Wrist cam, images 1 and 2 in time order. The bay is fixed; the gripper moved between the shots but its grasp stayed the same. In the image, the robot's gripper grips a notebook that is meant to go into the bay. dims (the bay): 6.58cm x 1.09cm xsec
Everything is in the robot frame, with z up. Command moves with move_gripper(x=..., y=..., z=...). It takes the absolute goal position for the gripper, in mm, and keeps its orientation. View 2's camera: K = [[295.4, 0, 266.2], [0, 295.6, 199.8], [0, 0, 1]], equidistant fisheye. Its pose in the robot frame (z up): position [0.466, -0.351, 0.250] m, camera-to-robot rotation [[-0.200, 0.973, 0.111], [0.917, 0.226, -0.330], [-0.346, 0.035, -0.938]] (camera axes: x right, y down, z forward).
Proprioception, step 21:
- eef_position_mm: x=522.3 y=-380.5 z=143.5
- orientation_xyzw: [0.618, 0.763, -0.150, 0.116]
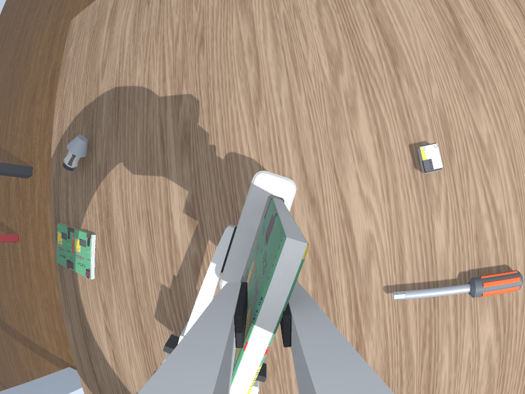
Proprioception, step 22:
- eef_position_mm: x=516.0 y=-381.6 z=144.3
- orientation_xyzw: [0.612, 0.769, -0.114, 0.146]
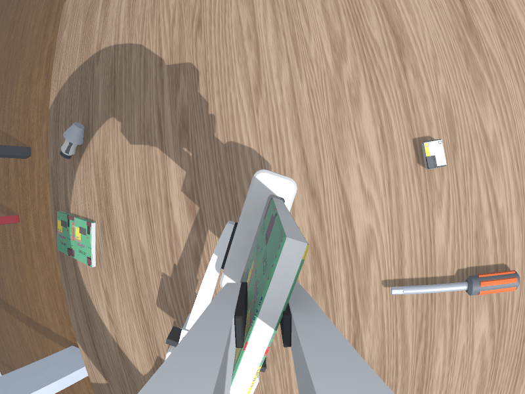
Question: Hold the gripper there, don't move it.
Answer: move_gripper(x=516.0, y=-381.6, z=144.3)
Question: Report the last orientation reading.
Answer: [0.612, 0.769, -0.114, 0.146]
